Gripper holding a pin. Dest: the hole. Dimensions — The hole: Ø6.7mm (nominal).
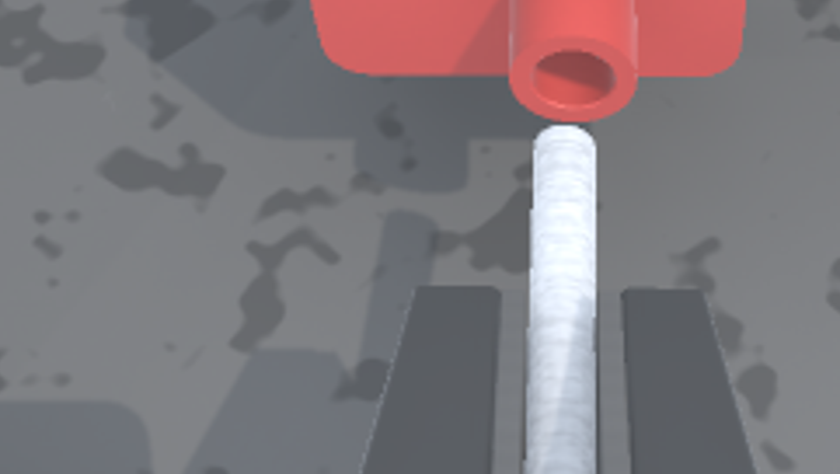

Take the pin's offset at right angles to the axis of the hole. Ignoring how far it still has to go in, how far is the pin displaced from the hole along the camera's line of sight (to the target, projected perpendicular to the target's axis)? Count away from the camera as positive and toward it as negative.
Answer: +2.3 mm
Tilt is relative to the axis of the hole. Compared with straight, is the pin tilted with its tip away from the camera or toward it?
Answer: It's tilted with its tip away from the camera.
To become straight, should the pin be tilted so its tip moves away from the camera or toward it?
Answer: It should be tilted so its tip moves toward the camera.
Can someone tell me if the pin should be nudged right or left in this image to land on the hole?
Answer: It should be nudged right.
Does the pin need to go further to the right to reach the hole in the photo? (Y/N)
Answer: Y
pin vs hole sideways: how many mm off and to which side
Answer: 0.7 mm, left
